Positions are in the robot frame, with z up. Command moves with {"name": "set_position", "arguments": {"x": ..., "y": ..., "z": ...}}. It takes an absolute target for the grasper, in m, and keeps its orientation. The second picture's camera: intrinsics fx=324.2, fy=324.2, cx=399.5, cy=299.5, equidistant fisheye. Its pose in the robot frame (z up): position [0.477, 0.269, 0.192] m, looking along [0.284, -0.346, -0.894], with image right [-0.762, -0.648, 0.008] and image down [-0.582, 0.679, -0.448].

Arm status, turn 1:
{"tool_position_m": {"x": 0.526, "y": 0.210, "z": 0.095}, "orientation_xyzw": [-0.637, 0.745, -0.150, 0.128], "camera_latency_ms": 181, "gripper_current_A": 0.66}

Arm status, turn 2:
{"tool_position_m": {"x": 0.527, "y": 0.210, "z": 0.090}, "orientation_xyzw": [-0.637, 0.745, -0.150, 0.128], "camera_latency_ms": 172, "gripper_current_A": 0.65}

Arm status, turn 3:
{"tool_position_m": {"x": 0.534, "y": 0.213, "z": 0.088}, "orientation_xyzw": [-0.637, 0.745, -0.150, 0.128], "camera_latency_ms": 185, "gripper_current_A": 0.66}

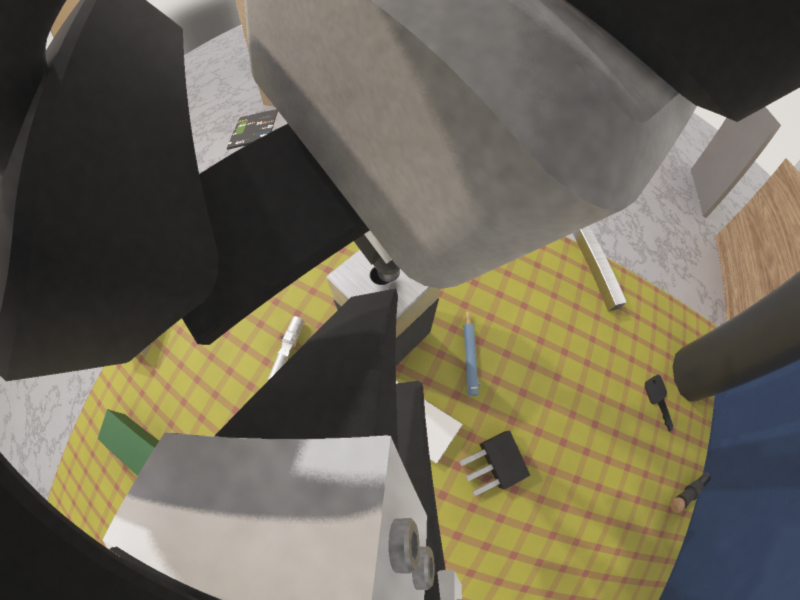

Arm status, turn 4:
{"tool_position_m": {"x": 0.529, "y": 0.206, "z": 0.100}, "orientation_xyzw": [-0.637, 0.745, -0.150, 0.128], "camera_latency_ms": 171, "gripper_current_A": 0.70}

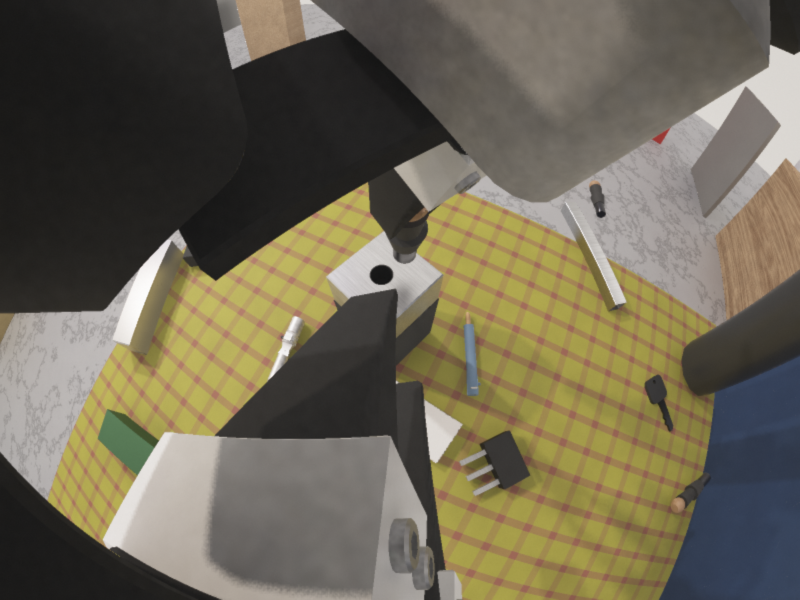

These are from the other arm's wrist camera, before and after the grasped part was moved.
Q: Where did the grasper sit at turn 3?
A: {"x": 0.534, "y": 0.213, "z": 0.088}
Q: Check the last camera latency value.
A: 171 ms
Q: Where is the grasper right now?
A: {"x": 0.529, "y": 0.206, "z": 0.100}
